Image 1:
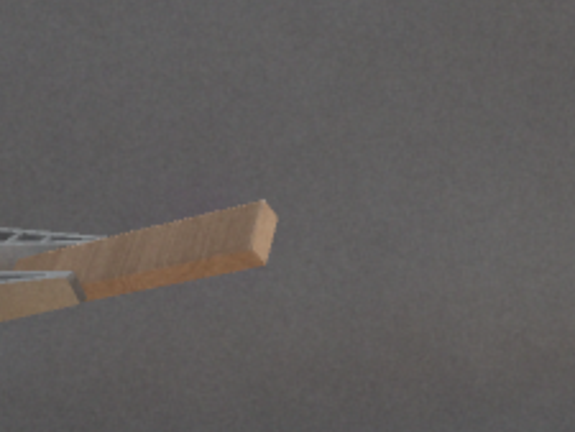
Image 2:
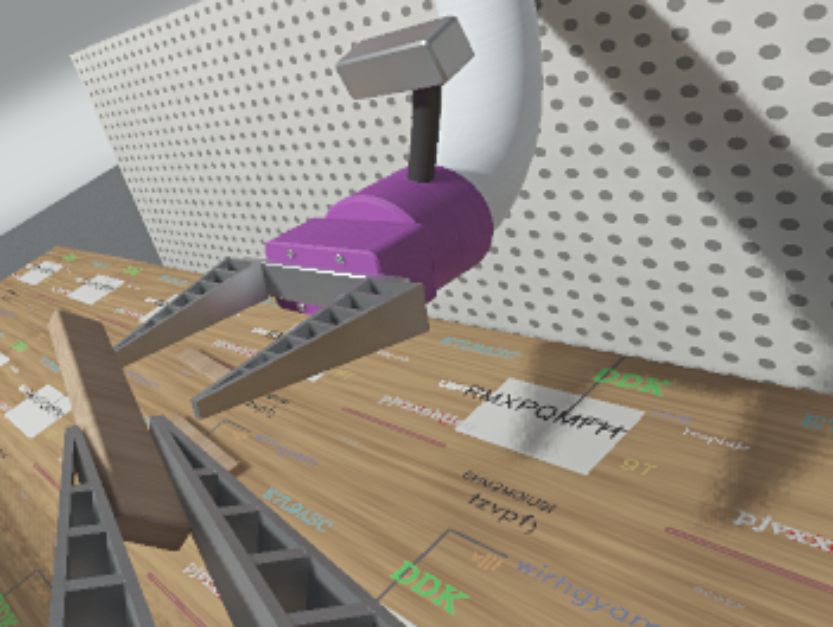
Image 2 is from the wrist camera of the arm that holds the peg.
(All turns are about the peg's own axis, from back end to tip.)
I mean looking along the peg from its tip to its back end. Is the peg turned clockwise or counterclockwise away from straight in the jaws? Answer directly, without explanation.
counterclockwise
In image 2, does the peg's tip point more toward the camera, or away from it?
away
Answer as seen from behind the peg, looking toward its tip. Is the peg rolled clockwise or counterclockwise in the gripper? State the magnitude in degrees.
clockwise, 25°
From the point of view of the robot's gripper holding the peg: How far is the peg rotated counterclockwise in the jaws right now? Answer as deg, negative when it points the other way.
-25
